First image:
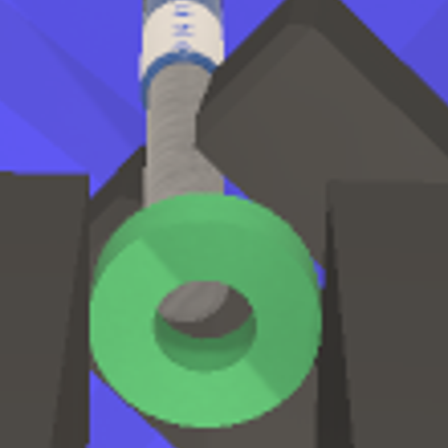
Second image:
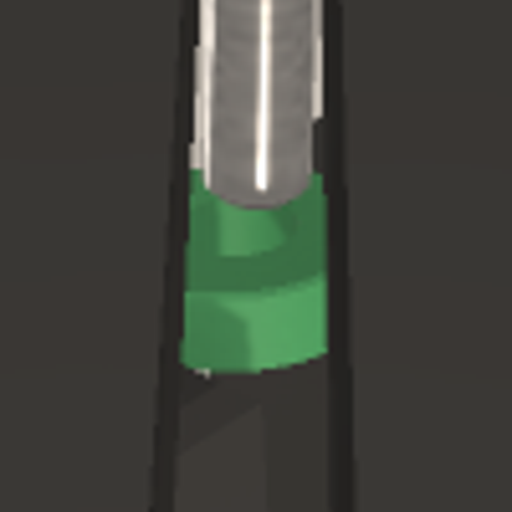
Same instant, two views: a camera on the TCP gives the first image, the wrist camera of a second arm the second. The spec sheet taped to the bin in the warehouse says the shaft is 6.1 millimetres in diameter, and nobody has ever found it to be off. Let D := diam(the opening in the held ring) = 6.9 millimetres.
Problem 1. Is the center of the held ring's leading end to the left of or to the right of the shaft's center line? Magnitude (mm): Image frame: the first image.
1 mm right
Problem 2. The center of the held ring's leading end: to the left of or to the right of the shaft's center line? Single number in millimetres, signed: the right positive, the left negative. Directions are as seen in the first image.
1
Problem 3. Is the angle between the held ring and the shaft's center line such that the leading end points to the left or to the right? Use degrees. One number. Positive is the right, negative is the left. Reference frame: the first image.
1.4
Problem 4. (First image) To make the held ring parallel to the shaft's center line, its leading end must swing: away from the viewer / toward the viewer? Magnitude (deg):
3.9° away
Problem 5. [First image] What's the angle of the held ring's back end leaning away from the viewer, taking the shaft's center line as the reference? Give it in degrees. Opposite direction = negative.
3.9
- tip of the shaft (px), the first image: (185, 286)
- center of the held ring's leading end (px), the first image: (205, 294)
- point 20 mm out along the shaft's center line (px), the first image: (186, 413)
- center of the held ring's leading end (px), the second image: (237, 225)
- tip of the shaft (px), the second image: (256, 189)
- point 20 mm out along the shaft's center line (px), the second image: (250, 485)
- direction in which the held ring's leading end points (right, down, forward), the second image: [-0.05, -0.94, -0.34]
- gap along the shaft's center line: 2 mm
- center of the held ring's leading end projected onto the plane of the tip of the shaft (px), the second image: (237, 197)
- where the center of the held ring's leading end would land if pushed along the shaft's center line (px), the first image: (205, 284)
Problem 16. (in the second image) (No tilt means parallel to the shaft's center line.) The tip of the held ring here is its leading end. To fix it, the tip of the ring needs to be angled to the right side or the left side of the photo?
It needs to be angled to the right side.
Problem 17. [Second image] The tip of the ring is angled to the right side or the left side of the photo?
It is angled to the left side.
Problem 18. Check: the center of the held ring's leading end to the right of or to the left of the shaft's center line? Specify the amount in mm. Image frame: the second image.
1 mm left
